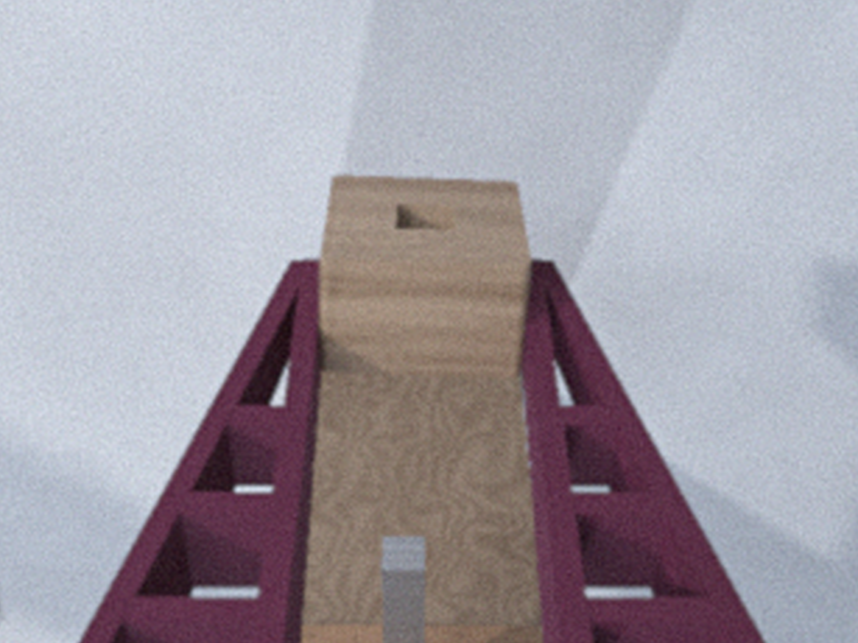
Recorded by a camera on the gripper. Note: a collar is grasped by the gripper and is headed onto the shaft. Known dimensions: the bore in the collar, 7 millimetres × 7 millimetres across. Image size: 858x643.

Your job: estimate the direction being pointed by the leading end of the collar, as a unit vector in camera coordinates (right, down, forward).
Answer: [-0.04, 0.88, 0.48]
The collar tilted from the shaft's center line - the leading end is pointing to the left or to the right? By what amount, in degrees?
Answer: 1.9 degrees left
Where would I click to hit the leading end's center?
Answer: [420, 326]
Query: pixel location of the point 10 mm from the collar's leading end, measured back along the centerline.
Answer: [423, 255]
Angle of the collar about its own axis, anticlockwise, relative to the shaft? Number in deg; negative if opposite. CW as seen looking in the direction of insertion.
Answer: 0.0
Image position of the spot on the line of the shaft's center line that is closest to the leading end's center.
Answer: [403, 344]
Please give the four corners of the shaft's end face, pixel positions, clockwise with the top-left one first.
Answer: [382, 536], [425, 537], [425, 571], [381, 570]
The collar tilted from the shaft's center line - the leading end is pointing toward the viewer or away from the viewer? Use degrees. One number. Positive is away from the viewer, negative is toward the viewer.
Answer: -10.0
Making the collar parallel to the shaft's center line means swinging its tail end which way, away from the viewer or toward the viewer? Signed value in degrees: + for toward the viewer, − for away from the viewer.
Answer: 10.0
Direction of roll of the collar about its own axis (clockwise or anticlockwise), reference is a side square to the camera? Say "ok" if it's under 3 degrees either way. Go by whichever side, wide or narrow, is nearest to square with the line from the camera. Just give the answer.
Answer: ok
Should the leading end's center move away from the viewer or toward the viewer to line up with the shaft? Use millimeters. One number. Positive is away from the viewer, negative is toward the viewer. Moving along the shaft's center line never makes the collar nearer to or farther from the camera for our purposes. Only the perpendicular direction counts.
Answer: -3.4
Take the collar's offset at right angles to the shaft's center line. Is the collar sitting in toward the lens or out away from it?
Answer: out
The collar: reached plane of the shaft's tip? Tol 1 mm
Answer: No
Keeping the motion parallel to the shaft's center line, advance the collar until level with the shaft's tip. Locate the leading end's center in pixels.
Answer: [418, 535]
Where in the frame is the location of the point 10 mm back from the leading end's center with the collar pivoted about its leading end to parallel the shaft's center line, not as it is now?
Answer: [421, 263]
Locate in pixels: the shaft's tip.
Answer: [403, 553]
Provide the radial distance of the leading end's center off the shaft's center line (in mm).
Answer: 4.0
